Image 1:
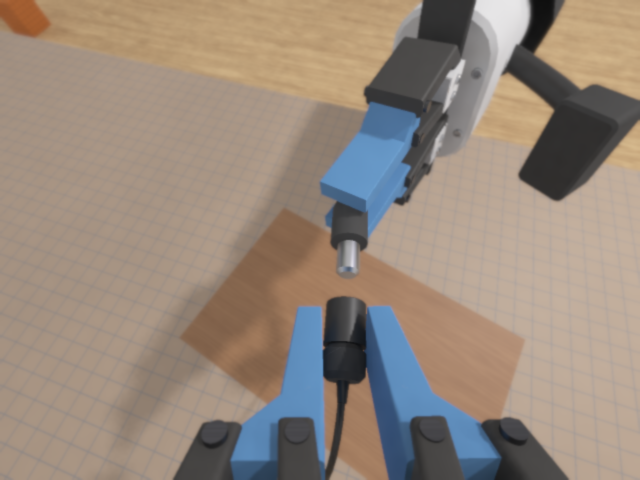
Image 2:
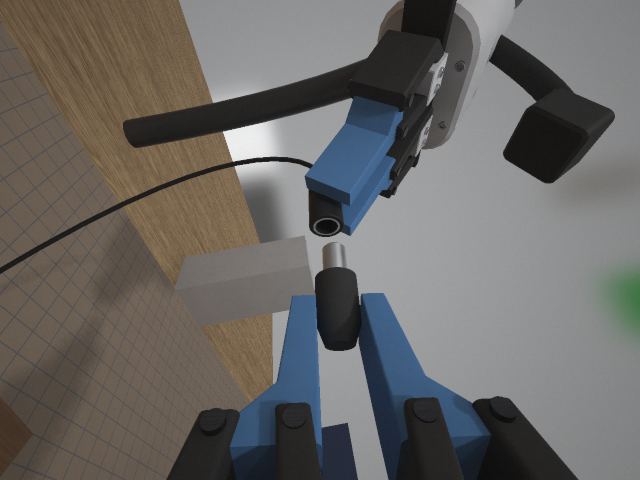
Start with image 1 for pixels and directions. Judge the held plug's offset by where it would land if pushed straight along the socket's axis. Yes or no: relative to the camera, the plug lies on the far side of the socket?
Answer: No
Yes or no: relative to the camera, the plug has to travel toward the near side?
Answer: No
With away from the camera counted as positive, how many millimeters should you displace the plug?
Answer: 2.1 mm
